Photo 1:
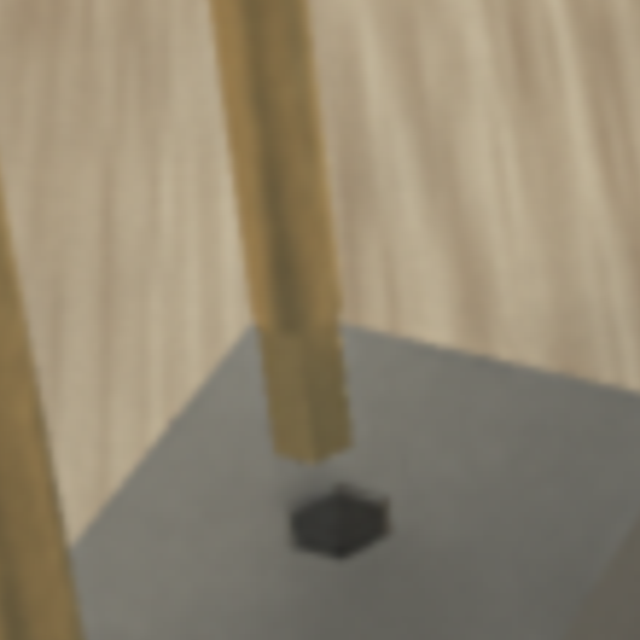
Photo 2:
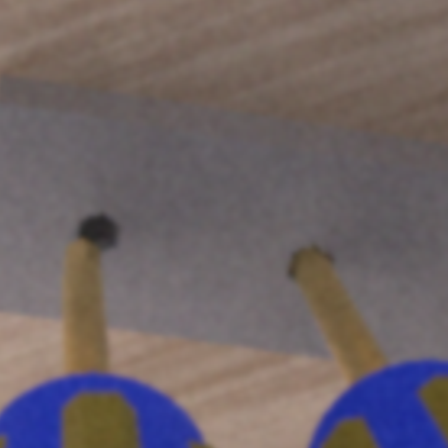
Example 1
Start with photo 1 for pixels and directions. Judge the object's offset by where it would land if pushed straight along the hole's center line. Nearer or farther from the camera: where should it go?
nearer

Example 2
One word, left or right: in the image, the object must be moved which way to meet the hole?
right
